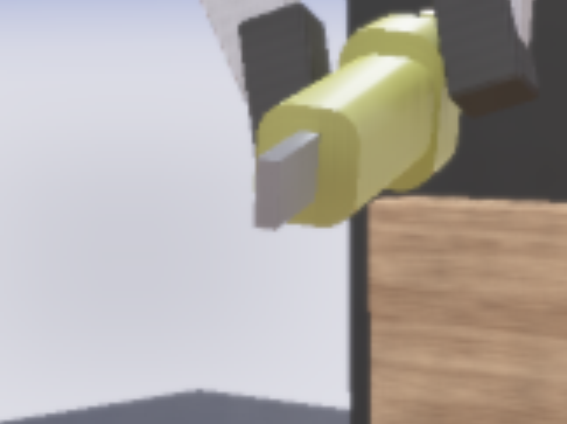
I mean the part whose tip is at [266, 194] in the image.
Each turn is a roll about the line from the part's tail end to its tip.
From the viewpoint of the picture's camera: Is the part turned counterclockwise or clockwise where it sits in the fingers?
Clockwise

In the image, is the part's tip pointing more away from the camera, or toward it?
Toward
